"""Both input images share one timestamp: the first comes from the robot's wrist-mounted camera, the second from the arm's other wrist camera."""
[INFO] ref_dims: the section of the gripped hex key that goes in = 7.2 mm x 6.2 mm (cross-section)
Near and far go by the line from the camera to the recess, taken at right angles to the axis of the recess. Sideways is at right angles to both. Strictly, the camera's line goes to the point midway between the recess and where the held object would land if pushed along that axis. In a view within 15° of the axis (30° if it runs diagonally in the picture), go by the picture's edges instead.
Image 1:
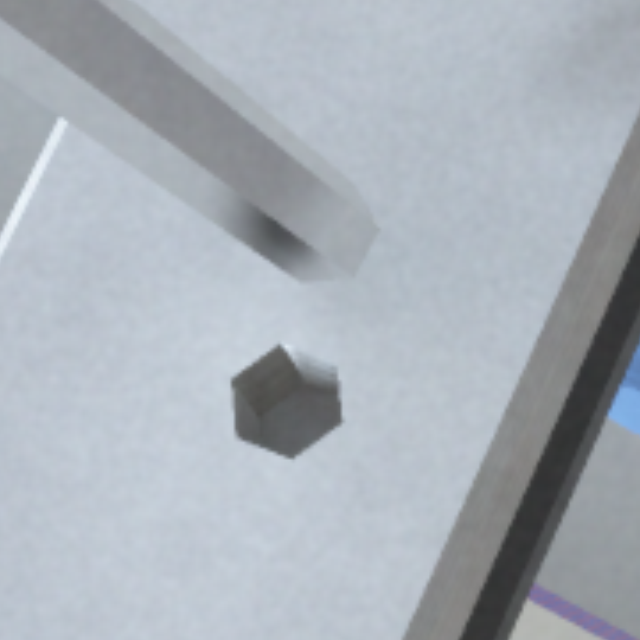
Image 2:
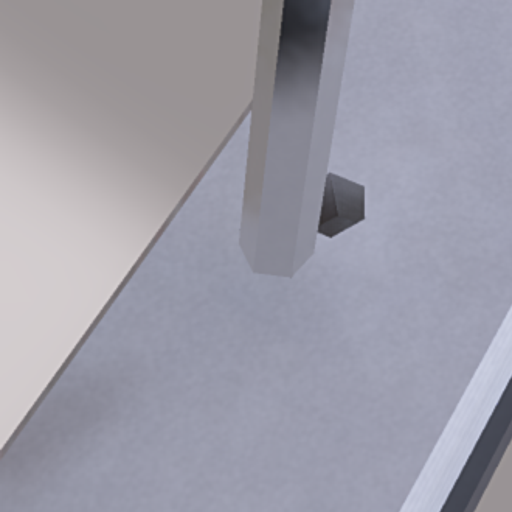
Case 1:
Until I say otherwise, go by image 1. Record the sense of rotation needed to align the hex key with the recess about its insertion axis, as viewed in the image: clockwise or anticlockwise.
clockwise
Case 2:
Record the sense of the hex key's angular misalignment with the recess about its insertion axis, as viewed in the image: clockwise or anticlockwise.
anticlockwise
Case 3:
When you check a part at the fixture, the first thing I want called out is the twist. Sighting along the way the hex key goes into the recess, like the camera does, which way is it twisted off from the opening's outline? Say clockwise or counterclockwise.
counterclockwise
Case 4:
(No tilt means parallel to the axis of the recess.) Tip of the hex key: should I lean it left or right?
Left.
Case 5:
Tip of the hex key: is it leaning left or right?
Right.
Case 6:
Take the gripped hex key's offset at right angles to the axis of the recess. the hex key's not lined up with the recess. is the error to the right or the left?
to the right
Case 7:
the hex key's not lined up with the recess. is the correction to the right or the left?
to the left
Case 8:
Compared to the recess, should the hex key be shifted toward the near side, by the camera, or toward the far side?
Toward the near side, 6 mm.
